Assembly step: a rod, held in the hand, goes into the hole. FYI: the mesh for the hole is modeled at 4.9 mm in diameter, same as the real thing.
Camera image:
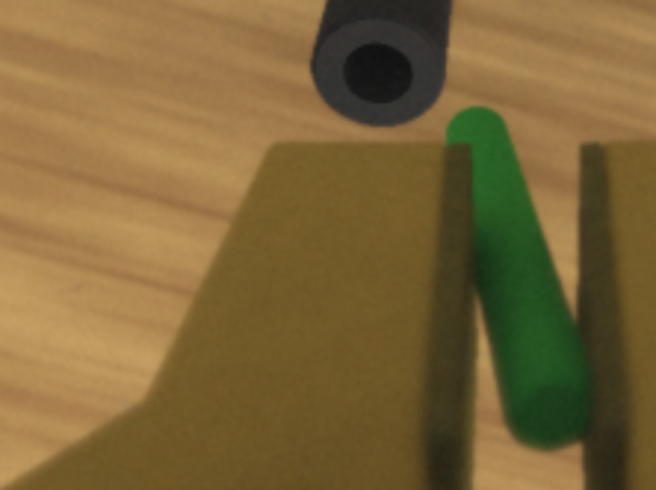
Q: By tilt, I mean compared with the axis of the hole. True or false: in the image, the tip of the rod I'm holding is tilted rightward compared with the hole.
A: False
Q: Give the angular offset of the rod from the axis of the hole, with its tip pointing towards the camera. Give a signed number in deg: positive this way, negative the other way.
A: -14
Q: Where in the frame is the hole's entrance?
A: (378, 73)
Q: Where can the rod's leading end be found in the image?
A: (476, 133)
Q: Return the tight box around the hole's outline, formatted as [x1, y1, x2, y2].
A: [342, 43, 413, 103]
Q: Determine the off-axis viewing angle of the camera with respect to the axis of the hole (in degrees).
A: 31 deg
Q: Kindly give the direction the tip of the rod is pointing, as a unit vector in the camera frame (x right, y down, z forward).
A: [-0.20, -0.34, 0.92]
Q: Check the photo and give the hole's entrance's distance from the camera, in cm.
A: 9.4 cm
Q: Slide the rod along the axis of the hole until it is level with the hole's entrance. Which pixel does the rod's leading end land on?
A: (479, 77)
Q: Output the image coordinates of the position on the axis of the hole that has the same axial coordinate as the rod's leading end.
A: (368, 130)
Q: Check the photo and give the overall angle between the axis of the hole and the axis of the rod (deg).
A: 15 deg
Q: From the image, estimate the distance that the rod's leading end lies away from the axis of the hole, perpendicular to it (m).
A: 0.0070 m
